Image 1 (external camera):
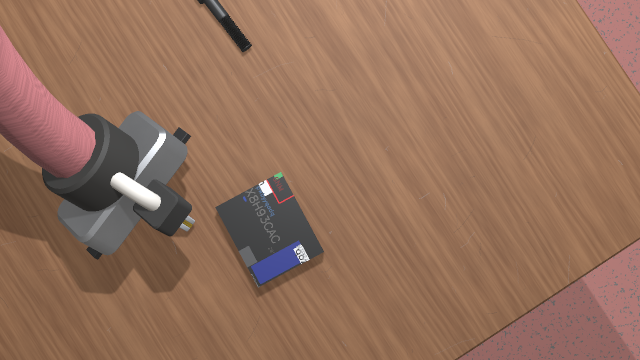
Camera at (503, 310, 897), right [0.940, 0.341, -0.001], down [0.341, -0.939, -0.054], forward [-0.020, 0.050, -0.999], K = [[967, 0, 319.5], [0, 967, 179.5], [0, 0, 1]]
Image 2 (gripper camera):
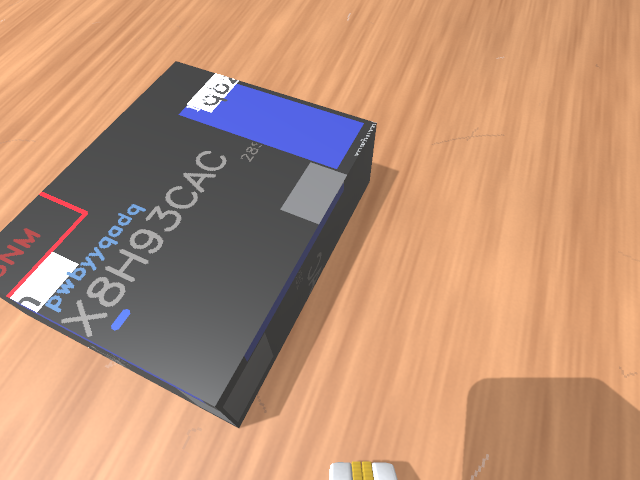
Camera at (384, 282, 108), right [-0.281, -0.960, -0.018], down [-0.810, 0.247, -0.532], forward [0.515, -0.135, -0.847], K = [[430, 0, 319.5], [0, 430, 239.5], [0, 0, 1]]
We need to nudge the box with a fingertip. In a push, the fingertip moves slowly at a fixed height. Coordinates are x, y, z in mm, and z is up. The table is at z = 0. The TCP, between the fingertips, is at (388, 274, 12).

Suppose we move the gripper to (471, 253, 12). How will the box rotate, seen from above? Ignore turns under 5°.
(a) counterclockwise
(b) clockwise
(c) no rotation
a

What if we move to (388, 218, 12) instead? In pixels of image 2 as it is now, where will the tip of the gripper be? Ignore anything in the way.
(610, 387)

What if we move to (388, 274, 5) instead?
(359, 473)
